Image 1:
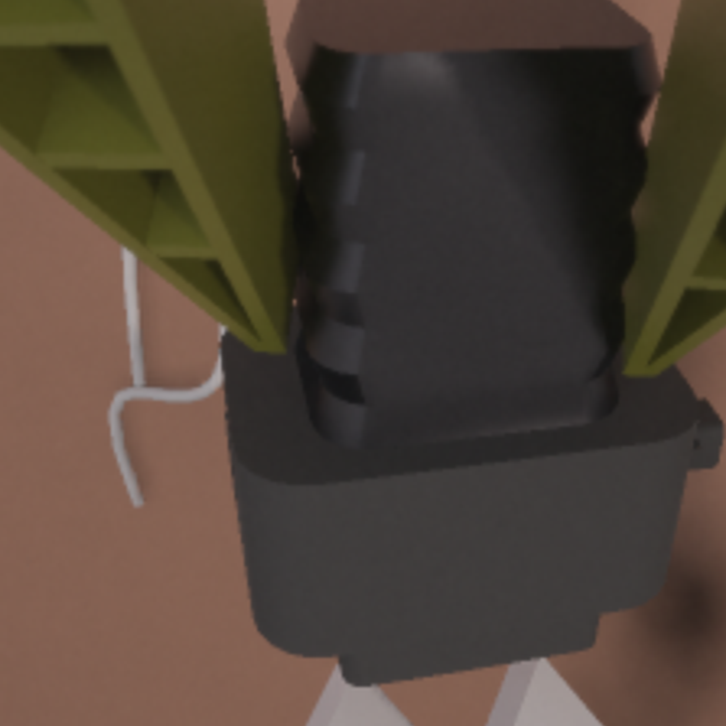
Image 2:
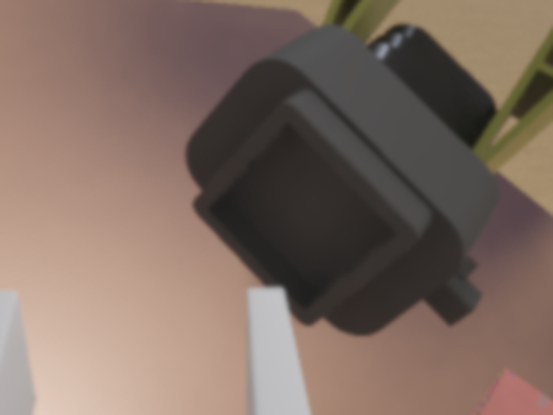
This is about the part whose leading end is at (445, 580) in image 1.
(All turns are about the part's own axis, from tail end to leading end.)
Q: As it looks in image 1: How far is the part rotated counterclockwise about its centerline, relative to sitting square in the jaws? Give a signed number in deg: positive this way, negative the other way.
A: 17

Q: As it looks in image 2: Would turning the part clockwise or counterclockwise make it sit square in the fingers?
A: counterclockwise
